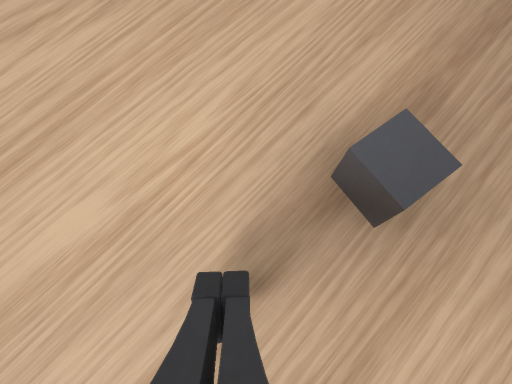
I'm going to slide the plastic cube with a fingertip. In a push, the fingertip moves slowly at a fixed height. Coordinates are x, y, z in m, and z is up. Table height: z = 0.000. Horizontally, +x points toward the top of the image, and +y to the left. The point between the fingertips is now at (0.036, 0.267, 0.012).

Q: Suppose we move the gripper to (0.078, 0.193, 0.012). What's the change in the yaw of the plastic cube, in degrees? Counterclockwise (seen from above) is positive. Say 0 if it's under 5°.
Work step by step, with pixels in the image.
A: The push goes from (224, 294) to (401, 190).
In the image, it goes mostly right.
The center of mass is at (389, 171). Projected to the push's height, it's at (385, 174).
The push's line passes below the center of mass.
Pushing right, below the center of mass, turns it counterclockwise.
Answer: 51

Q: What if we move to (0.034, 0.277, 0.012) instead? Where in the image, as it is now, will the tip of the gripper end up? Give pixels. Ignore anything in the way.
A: (196, 298)

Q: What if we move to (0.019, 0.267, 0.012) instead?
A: (222, 341)
